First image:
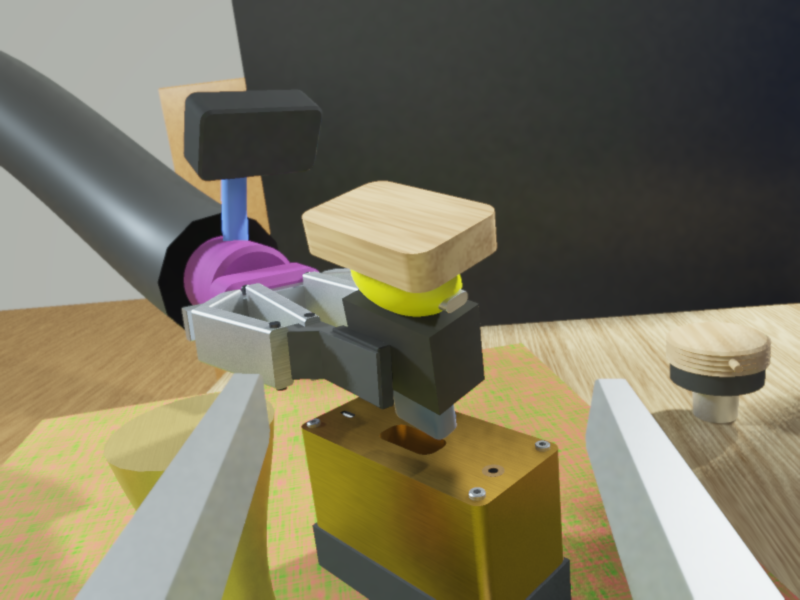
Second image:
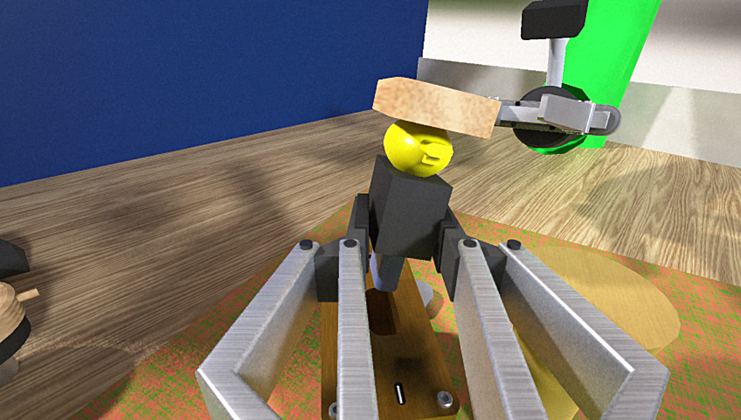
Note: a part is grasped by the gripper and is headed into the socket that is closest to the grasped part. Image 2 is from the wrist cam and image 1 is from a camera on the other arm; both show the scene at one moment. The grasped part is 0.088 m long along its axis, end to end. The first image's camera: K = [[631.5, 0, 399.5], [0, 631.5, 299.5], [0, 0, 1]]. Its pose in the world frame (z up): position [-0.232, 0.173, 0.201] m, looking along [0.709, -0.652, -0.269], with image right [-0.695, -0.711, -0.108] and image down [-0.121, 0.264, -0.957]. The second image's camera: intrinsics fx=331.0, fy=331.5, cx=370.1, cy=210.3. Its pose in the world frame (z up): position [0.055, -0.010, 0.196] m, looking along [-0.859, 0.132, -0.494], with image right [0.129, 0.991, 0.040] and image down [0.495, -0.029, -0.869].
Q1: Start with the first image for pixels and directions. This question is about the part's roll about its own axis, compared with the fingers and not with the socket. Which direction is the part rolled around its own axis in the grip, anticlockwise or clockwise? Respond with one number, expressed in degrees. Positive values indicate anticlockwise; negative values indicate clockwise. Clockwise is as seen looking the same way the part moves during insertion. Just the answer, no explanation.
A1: 7

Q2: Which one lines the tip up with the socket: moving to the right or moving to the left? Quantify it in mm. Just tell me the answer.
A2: left, 6 mm

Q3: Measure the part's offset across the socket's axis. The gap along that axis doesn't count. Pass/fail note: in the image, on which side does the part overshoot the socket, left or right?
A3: Right

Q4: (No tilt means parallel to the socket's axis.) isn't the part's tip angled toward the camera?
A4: no

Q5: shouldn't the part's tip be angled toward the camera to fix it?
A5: yes

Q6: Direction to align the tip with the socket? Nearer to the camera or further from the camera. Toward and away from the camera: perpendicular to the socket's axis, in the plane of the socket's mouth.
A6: further

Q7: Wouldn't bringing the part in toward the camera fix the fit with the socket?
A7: No

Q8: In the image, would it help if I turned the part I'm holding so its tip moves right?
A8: No

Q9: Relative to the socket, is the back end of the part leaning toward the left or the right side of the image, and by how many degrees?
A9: Toward the left side, 2 degrees
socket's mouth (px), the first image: (412, 439)
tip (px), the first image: (425, 420)
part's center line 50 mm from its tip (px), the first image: (409, 313)
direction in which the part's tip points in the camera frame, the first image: [0.14, 0.85, 0.50]
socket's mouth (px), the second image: (382, 309)
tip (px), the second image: (382, 276)
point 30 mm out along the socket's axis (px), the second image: (386, 260)
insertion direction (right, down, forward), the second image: [-0.04, 0.87, 0.49]
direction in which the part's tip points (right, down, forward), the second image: [-0.22, 0.92, 0.31]
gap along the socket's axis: 12 mm
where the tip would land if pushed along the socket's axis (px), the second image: (380, 294)
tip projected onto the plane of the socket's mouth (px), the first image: (428, 447)

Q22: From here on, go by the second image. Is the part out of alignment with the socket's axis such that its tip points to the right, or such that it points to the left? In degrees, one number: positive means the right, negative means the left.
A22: -9

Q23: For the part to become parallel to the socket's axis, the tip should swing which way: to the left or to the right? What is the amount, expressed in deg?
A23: right, 9°
